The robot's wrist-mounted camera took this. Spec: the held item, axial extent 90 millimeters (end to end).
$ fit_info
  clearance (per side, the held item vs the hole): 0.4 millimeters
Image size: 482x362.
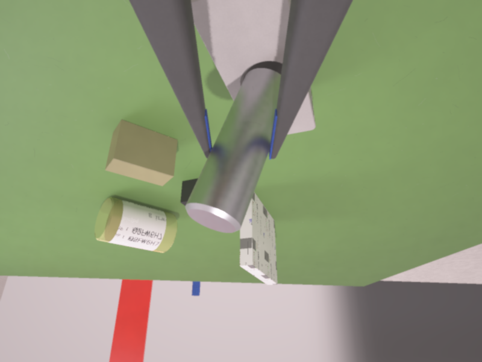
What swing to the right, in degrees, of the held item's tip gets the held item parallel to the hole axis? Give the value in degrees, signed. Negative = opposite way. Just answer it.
-19

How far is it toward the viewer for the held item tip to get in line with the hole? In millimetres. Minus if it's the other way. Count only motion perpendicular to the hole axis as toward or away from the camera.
-2.3

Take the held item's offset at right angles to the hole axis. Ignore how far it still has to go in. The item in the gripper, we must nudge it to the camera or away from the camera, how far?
Away from the camera, 2.3 mm.
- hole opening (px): x=267, y=82
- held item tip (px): x=268, y=84
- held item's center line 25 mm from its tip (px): x=254, y=117
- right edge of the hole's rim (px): x=292, y=80
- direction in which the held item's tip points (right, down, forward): [0.33, -0.84, 0.43]
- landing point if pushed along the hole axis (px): x=267, y=79
